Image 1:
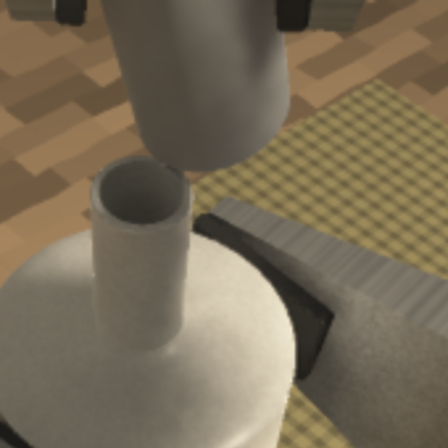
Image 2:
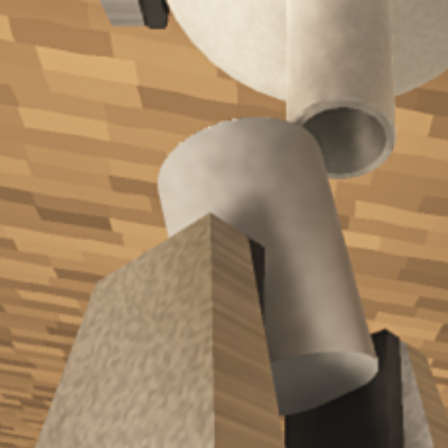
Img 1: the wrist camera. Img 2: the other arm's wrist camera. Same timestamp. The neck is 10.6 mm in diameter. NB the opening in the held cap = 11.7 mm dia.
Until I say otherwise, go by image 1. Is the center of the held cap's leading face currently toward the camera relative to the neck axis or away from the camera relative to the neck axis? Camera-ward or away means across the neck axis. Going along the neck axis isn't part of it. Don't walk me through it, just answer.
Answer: Away

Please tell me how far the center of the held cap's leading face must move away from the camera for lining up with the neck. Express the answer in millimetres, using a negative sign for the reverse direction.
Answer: -6.8

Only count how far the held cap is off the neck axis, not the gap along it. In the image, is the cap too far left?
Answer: No

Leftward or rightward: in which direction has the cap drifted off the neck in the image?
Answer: Rightward

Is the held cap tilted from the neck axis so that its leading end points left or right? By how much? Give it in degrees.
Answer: 13° right

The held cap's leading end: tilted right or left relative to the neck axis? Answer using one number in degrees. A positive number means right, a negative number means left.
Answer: 13

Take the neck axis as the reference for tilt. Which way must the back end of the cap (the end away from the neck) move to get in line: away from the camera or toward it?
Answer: Away from the camera

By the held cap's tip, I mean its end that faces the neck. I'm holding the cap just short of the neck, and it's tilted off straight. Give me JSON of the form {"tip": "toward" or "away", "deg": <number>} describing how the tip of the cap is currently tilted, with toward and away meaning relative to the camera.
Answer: {"tip": "away", "deg": 7}
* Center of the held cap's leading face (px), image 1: (212, 109)
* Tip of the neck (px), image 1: (141, 192)
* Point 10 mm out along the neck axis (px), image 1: (143, 105)
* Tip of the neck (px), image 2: (341, 142)
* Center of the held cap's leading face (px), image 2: (240, 173)
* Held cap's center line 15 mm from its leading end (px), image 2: (276, 320)
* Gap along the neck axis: 4.4 mm
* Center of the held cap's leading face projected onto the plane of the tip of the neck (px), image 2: (241, 134)
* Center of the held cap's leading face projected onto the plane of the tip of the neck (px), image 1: (209, 147)

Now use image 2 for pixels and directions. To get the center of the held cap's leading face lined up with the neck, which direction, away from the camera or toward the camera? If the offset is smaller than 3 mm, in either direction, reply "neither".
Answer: neither

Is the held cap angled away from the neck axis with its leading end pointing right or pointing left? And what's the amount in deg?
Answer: 14° left

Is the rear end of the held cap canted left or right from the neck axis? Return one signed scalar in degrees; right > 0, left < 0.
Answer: 14
